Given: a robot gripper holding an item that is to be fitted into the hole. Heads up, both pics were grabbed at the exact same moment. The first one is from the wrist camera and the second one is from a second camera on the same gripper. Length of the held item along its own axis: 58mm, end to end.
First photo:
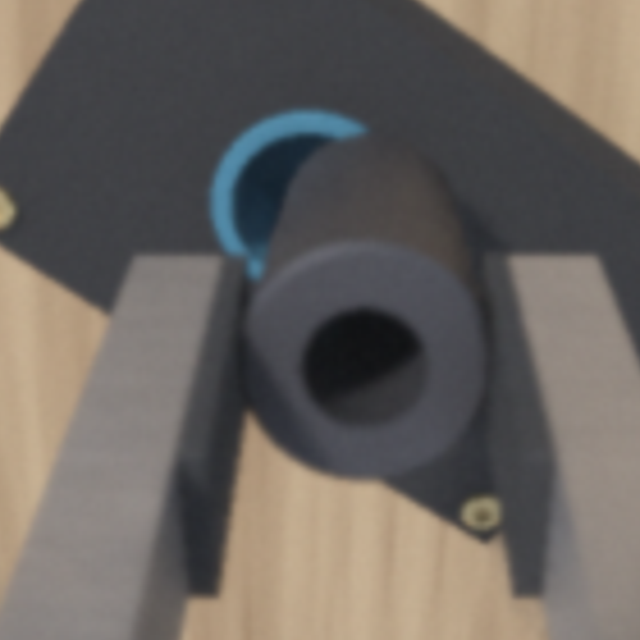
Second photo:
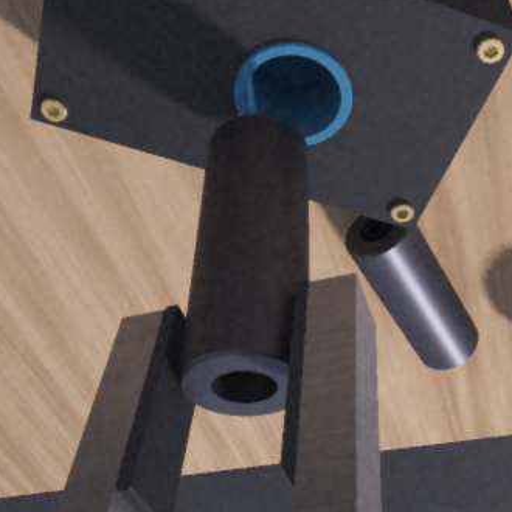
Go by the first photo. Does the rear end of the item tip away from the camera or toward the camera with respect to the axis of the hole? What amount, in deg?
Toward, 9 deg

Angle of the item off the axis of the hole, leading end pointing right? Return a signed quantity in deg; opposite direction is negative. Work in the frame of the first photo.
+1

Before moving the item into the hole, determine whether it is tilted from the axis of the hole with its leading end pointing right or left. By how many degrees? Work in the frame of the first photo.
Right, 1 deg

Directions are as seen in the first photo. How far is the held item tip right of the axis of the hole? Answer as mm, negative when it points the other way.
+8.3

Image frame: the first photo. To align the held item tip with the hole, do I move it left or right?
Left

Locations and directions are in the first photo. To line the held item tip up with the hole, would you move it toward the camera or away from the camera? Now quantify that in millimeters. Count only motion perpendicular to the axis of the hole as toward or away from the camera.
Away, 4.5 mm

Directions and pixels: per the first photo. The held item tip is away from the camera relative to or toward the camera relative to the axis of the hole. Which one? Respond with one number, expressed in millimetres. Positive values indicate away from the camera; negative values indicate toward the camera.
-4.5
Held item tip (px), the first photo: (370, 217)
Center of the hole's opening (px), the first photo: (309, 208)
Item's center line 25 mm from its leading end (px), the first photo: (368, 268)
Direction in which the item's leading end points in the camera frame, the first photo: [0.01, -0.27, 0.96]
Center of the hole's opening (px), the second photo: (293, 98)
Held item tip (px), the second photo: (258, 152)
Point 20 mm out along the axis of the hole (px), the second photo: (286, 147)
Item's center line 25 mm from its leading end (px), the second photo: (253, 238)
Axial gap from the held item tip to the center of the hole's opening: 13.2 mm
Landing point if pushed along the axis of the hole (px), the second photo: (264, 120)
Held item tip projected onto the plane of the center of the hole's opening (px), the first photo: (369, 181)

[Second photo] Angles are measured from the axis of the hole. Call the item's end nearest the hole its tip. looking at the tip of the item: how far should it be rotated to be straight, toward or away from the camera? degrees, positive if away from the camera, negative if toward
+8°

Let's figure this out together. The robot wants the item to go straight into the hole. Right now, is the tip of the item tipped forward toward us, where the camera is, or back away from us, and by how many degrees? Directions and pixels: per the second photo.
Forward toward us, 8 degrees.
